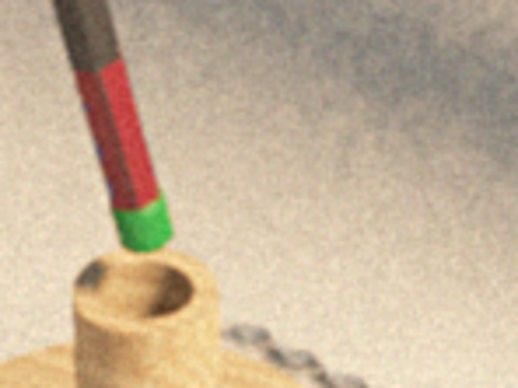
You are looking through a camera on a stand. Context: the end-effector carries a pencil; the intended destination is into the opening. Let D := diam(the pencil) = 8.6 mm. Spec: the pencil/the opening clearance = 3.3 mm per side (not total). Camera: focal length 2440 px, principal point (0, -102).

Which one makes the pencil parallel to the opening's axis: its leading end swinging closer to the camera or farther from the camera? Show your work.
If it were straight, the pencil would be seen about 55° from end-on
It's seen about 53° from end-on
Its rear end leans 55 - 53 = 2° closer to the camera, so its leading end points farther from the camera
=> Closer
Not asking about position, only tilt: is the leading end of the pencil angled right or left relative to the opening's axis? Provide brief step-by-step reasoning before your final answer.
Leading end at (148, 241)
30 mm back along its center line: (101, 79)
If it were straight, that would be at (145, 68)
The difference has a component of 43.9 px left
At about 7.0 px/mm, that's 43.9 / 7.0 = 6.3 mm
Its rear end leans asin(6.3 / 30) = 12° that way, so its leading end points right
=> Right
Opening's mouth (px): (145, 289)
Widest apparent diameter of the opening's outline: 100 px
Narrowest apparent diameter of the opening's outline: 59 px
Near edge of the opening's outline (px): (145, 320)
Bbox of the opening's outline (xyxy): [95, 260, 195, 320]
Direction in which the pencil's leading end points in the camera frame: [0.25, 0.84, 0.48]
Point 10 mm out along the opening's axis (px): (144, 235)
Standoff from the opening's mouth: 10.2 mm
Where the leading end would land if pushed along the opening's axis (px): (149, 297)
